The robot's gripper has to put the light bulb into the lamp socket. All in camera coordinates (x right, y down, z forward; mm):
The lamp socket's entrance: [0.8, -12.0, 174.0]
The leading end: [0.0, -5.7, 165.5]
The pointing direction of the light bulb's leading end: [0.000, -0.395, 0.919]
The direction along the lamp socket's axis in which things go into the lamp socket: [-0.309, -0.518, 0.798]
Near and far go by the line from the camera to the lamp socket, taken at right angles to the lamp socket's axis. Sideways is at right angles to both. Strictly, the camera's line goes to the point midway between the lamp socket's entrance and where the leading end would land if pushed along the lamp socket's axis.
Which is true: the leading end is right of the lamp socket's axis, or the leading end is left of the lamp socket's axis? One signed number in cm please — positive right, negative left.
-0.38
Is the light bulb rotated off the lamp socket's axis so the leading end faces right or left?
right
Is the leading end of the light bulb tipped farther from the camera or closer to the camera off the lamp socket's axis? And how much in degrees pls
17° farther
